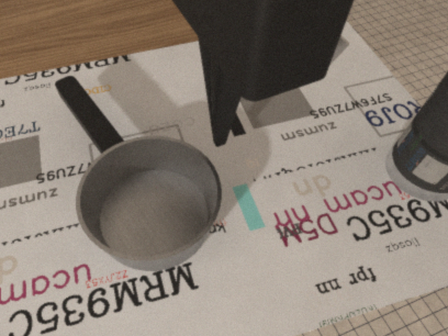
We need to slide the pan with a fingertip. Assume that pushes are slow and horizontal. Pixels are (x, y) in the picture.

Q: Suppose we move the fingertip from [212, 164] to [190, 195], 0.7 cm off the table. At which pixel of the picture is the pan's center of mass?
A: [146, 199]

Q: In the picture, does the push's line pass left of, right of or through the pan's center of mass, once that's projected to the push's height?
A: Right of it

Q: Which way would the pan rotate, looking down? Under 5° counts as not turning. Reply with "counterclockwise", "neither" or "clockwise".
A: clockwise
